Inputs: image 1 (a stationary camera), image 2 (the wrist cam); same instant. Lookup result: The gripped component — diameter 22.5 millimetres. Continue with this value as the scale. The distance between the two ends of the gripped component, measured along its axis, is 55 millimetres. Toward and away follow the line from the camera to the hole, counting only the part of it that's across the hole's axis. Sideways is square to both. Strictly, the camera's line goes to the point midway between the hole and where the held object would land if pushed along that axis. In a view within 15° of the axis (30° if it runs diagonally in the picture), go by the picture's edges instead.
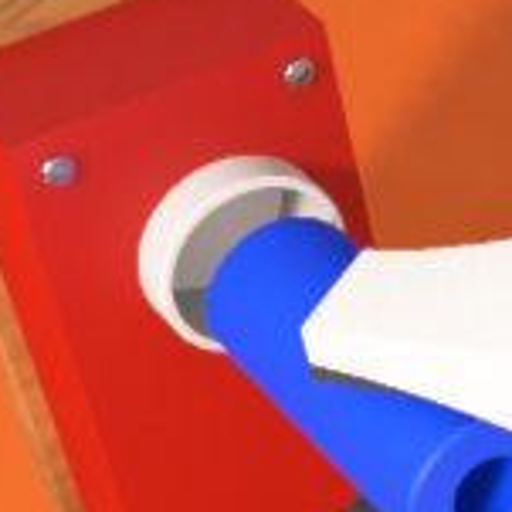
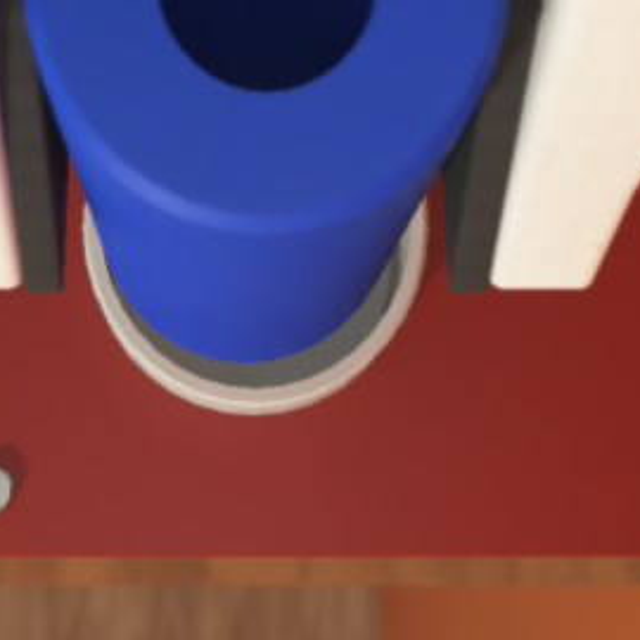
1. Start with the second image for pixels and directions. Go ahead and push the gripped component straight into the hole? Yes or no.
No. Shift the gripped component 0.001 m to the right. Then guide it straight in.

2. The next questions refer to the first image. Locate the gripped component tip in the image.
(283, 289)

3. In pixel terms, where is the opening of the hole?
(256, 266)

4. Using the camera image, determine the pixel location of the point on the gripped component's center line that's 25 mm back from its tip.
(372, 376)

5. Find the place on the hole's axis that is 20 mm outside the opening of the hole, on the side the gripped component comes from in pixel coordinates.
(325, 333)

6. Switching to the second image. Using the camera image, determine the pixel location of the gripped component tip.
(246, 207)

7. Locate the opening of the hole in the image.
(256, 228)

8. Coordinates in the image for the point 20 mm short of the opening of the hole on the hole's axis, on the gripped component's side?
(262, 174)

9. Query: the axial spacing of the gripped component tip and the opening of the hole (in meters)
0.008 m

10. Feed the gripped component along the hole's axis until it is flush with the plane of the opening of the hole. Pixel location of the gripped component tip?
(245, 228)

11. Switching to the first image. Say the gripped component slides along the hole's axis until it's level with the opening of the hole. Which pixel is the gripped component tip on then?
(254, 261)
